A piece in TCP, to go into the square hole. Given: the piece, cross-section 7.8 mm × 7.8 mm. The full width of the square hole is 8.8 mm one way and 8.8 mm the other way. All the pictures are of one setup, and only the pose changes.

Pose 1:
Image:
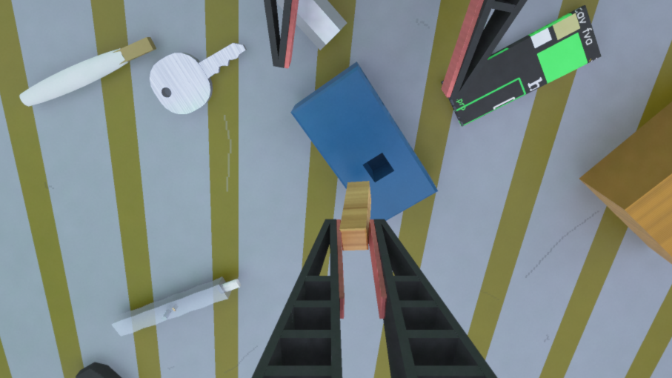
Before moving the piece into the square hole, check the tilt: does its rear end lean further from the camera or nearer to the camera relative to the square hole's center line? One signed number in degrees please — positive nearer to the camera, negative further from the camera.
-4.0
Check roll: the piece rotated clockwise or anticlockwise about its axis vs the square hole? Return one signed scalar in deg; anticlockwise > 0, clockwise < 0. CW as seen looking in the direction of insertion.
-27.3
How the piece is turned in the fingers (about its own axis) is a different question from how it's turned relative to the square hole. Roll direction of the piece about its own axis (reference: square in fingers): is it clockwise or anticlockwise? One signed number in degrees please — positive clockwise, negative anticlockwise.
-7.8
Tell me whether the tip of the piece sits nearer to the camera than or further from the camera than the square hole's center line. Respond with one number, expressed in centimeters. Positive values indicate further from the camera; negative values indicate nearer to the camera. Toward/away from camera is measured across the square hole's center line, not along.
+0.4
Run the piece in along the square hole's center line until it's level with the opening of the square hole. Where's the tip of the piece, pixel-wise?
[358, 180]
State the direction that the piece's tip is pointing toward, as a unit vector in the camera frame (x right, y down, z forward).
[0.12, -0.45, 0.88]

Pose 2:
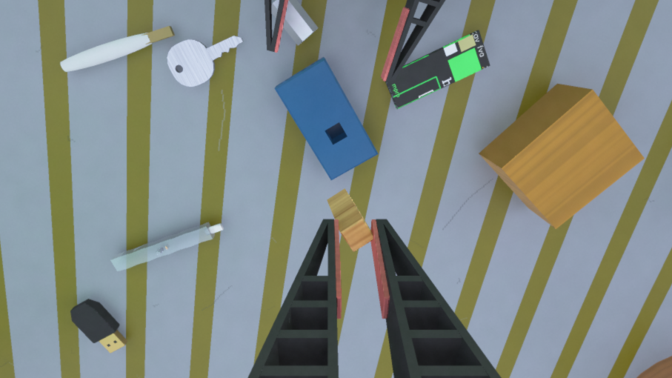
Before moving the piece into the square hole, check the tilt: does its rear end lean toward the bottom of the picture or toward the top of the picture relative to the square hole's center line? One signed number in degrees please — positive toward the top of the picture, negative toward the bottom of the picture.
+3.2
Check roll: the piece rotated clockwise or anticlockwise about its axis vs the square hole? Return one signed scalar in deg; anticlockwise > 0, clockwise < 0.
+1.6
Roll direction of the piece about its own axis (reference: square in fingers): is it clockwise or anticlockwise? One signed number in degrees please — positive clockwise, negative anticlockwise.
-32.1
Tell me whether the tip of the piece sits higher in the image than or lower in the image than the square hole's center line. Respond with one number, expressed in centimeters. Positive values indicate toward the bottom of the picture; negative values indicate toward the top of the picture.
+1.1
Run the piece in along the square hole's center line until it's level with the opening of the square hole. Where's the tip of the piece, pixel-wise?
[331, 153]
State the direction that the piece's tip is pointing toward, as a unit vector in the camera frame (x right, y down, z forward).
[-0.13, -0.27, 0.95]

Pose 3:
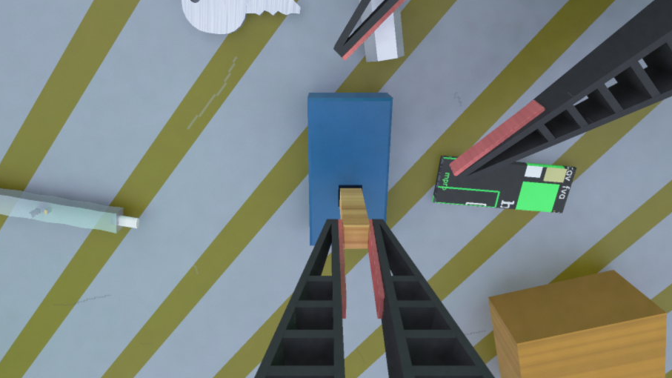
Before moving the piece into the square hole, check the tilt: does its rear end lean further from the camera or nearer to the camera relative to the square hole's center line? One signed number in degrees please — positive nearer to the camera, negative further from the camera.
0.0
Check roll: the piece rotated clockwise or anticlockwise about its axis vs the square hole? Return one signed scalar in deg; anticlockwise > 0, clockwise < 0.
0.0
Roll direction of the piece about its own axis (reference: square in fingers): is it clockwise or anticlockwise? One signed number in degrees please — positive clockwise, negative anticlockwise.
0.0
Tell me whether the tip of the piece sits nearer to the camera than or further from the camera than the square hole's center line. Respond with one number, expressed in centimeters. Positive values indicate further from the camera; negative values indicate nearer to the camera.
0.0
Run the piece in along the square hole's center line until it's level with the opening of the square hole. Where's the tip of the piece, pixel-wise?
[350, 195]
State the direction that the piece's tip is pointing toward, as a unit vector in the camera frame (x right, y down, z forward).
[0.00, -0.34, 0.94]

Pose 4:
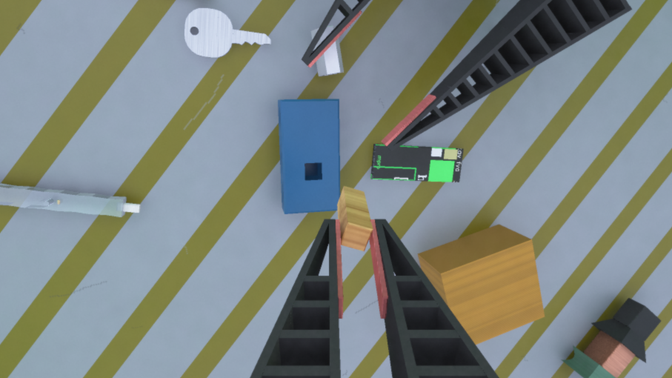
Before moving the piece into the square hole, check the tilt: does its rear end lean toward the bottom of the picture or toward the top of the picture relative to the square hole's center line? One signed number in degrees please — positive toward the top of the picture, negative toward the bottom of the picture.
-9.1
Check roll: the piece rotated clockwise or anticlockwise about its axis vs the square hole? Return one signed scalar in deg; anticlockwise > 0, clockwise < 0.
-17.2
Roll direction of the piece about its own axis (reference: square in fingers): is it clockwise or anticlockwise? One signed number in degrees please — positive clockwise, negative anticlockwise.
+17.2
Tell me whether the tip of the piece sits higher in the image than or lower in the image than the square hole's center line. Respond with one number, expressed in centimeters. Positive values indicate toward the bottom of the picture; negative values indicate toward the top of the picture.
+0.1
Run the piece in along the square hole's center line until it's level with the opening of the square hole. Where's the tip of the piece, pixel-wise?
[321, 172]
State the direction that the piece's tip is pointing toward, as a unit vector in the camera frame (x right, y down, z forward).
[0.00, -0.34, 0.94]

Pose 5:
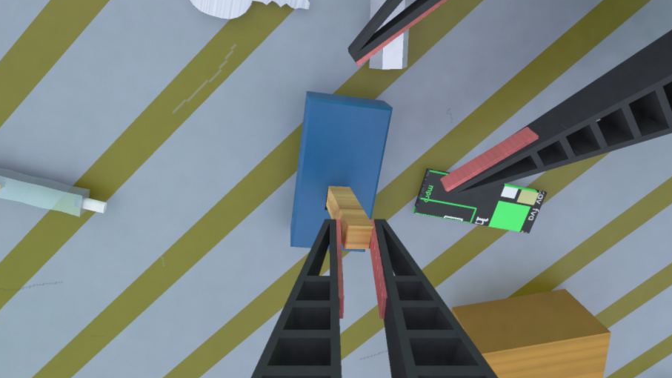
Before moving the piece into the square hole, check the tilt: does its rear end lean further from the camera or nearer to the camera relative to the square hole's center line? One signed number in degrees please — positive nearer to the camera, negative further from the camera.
-2.6
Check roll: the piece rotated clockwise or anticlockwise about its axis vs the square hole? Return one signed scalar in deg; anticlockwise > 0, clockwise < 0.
+0.5
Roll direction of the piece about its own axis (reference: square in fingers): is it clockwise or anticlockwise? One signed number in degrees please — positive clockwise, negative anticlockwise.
+7.5
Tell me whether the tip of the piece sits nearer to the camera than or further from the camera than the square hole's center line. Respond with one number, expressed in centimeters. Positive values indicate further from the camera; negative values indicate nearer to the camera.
-0.2
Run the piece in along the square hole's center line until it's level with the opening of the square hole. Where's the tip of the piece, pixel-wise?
[337, 195]
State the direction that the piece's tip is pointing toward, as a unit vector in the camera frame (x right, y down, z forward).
[-0.18, -0.37, 0.91]
